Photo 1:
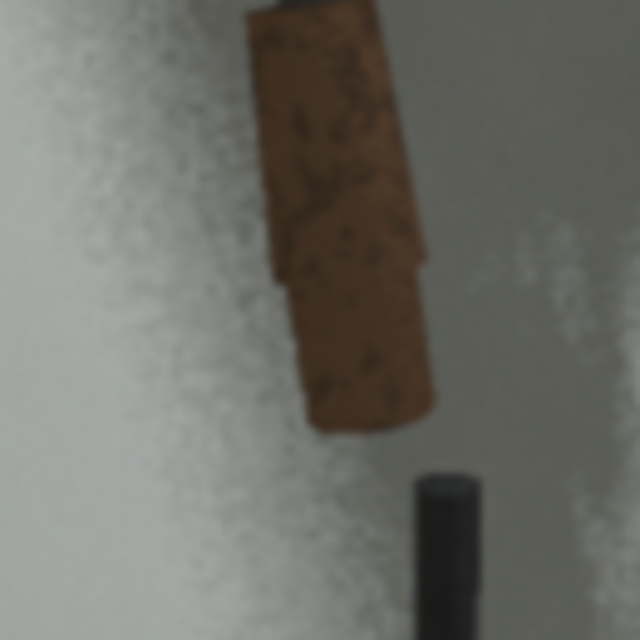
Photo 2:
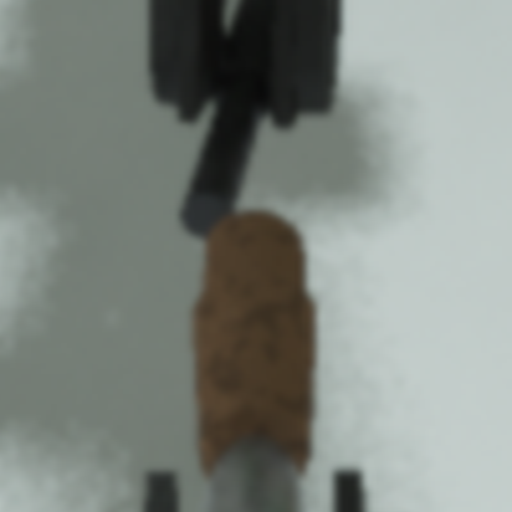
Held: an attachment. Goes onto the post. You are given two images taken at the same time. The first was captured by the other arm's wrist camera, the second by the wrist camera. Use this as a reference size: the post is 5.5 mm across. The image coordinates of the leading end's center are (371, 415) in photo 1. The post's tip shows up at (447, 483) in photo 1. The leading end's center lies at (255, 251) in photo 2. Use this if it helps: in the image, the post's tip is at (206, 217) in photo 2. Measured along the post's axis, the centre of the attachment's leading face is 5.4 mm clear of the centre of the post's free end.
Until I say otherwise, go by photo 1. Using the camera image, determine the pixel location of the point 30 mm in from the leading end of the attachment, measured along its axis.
(313, 27)
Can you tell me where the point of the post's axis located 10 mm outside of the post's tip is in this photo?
(448, 359)
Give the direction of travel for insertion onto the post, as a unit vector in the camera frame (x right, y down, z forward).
[-0.01, 0.97, 0.24]
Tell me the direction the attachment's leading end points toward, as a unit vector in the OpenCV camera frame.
[0.13, 0.96, 0.24]
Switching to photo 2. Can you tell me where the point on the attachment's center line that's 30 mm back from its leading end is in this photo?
(255, 442)
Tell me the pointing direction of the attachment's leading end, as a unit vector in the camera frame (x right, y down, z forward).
[-0.03, -0.45, 0.89]
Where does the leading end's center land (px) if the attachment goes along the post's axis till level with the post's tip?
(262, 222)
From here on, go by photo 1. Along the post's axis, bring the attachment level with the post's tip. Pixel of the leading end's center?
(371, 482)
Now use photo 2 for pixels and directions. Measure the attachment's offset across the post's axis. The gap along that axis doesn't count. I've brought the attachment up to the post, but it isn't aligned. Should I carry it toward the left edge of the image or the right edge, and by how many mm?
The left edge, 5.7 mm
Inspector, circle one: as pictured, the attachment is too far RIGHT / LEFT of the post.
Right
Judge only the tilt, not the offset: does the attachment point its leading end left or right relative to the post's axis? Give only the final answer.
Left
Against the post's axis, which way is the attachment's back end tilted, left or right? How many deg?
Right, 8°
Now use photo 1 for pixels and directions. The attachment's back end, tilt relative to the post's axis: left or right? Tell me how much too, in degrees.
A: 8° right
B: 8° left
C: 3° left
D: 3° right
B
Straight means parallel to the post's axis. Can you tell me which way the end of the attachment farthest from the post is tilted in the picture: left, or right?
Left
